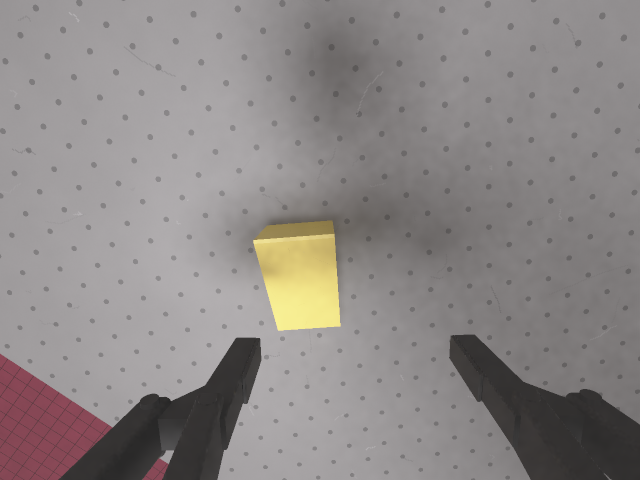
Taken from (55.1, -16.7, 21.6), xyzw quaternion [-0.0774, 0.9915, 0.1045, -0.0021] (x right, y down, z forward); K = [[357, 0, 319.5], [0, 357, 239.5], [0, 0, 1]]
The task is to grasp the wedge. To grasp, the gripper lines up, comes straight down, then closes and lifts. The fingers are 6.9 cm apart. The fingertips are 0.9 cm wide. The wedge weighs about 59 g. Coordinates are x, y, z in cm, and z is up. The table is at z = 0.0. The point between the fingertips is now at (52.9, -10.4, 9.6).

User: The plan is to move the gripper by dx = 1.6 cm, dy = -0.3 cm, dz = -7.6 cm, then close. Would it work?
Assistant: Yes.

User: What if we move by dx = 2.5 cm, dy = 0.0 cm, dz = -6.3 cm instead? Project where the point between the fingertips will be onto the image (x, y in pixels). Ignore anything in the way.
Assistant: (299, 281)

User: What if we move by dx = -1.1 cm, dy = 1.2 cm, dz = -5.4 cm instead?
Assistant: (361, 320)
